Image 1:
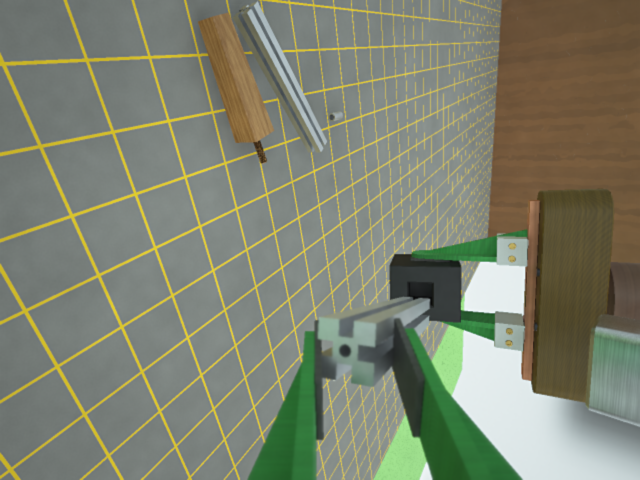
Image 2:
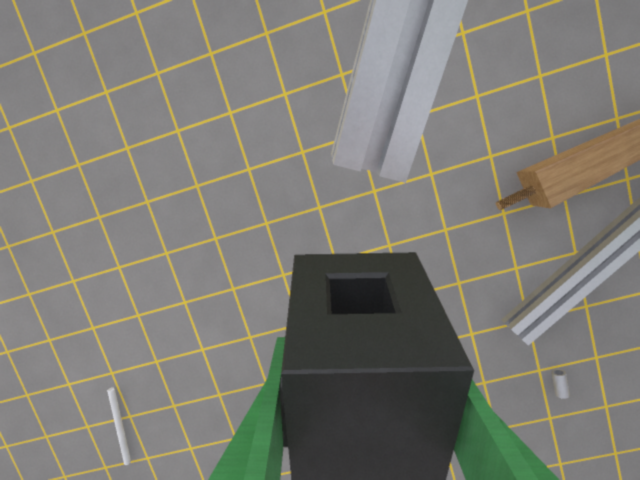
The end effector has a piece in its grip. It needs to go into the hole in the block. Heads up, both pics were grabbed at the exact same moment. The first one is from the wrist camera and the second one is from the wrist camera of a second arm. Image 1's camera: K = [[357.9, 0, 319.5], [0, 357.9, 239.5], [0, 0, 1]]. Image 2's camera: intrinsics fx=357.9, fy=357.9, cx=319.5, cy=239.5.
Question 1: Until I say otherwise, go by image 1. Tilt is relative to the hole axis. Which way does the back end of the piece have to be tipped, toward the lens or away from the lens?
Away from the lens

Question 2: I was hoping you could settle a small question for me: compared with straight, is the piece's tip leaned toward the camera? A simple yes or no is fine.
No

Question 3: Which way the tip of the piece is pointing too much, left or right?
It points too much to the right.

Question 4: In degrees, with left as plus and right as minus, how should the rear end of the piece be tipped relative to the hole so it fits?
-7°

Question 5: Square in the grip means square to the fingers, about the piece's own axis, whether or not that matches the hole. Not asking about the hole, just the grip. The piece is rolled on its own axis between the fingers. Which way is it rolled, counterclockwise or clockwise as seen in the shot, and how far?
Clockwise, 5°

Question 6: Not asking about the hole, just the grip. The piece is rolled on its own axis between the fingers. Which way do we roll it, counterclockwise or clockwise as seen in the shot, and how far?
Counterclockwise, 5°

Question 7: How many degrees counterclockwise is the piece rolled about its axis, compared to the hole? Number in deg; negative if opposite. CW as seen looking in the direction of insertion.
-1
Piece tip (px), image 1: (416,310)
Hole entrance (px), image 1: (420,294)
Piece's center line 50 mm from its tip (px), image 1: (401,319)
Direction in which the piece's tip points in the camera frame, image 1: [0.38, 0.10, 0.92]
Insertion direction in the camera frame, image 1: [0.28, -0.16, 0.95]
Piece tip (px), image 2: (365,167)
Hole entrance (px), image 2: (360,291)
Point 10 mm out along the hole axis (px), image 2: (361,257)
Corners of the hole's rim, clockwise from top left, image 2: (329,275), (385,274), (396,310), (331,311)
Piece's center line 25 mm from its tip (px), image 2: (402,40)
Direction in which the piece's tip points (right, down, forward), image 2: [-0.24, 0.90, 0.36]
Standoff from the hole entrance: 32 mm
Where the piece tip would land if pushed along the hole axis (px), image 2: (360,287)
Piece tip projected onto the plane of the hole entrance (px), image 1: (417,294)
